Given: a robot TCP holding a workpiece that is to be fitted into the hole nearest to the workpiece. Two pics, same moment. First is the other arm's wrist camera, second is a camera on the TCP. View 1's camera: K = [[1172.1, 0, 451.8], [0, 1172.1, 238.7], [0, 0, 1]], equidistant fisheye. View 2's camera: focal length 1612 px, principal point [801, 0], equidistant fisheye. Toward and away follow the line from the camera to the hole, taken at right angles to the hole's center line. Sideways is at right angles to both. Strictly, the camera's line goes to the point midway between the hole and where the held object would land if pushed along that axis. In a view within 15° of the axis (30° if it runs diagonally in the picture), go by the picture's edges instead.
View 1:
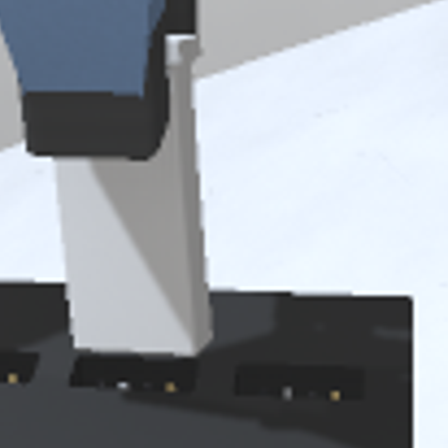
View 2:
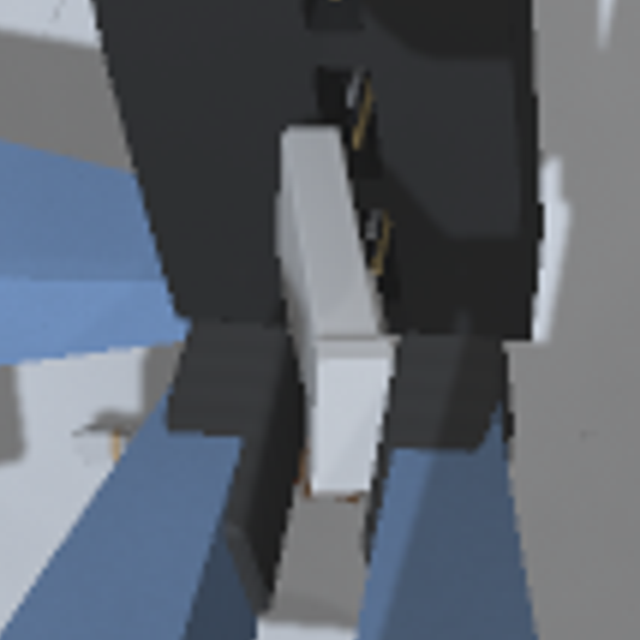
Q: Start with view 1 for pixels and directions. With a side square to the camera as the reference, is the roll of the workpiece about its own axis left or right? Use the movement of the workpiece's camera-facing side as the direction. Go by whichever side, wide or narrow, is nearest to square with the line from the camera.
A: left

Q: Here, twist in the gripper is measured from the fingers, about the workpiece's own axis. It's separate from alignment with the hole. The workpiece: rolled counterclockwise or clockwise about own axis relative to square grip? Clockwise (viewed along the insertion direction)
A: clockwise

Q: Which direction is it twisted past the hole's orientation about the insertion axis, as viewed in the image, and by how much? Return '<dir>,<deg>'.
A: clockwise,10.6

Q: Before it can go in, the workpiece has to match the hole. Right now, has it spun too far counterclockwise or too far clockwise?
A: clockwise

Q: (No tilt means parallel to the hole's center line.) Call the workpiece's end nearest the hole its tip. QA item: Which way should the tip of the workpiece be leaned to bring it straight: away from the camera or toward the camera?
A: The tip should be leaned 18.2° away from the camera.

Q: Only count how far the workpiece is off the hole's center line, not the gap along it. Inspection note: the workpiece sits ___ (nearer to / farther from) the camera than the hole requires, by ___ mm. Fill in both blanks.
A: Nearer to, 3.4 mm
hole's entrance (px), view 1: [133, 373]
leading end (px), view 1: [143, 345]
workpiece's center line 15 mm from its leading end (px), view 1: [128, 194]
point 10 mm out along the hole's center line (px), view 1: [124, 294]
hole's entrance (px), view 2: [348, 124]
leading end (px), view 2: [307, 187]
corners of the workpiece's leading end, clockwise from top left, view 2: [282, 127], [339, 127], [330, 243], [276, 244]
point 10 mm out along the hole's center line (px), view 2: [328, 202]
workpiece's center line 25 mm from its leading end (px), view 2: [342, 387]
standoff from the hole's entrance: 6.1 mm
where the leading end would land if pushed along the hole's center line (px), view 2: [320, 140]
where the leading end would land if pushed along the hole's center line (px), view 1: [149, 393]
